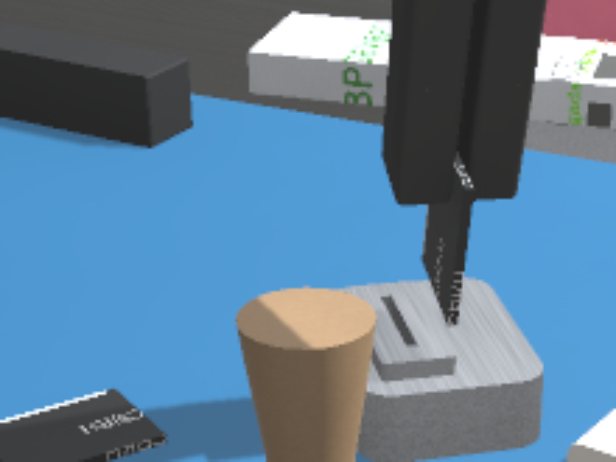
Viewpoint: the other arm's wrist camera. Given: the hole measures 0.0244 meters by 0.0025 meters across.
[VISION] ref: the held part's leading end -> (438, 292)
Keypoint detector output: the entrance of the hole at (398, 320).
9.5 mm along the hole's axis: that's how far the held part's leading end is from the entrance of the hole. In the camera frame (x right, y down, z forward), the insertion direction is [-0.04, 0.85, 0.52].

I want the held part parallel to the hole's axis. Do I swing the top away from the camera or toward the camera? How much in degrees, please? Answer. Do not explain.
Away, 9°

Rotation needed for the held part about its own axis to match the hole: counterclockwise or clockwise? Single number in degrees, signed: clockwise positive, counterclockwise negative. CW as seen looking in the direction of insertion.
-1

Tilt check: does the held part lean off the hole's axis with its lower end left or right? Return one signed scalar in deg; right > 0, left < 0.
-5

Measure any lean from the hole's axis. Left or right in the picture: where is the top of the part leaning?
Right

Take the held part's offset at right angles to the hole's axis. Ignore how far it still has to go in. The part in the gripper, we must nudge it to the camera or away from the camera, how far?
Away from the camera, 6.2 mm.

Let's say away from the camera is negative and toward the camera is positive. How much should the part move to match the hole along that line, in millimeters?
-6.2 mm

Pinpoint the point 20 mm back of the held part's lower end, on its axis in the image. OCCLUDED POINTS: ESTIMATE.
(448, 209)

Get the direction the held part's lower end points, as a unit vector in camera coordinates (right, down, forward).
[-0.12, 0.76, 0.64]

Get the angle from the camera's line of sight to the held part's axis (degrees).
56°

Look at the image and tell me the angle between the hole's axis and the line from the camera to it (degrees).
64°

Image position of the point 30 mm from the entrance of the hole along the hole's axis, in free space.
(398, 187)

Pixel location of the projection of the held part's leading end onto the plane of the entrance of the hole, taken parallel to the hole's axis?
(438, 333)

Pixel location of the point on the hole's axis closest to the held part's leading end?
(398, 279)

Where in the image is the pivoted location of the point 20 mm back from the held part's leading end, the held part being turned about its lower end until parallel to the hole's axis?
(440, 201)

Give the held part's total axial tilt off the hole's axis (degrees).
10°
